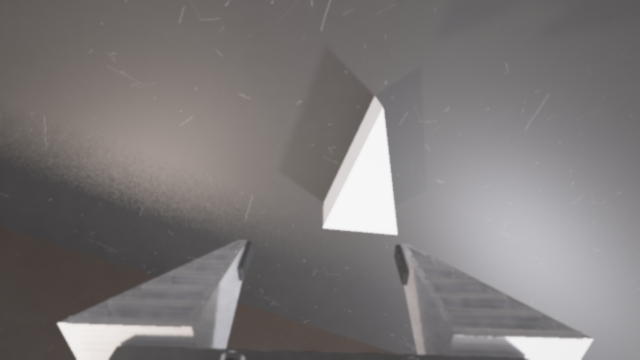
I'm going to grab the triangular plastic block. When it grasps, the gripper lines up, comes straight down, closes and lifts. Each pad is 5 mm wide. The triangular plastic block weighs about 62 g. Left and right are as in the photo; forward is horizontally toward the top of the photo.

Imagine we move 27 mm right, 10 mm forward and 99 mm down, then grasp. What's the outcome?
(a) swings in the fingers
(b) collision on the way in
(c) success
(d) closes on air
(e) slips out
c

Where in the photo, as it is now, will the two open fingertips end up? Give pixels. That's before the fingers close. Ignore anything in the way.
[328, 133] and [408, 135]

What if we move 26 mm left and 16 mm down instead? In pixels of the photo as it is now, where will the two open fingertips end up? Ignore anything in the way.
[197, 220] and [322, 223]

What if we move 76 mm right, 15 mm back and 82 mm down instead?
[407, 182] and [490, 184]

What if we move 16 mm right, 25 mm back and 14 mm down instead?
[302, 271] and [418, 274]

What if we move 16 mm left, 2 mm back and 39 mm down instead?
[237, 196] and [343, 198]
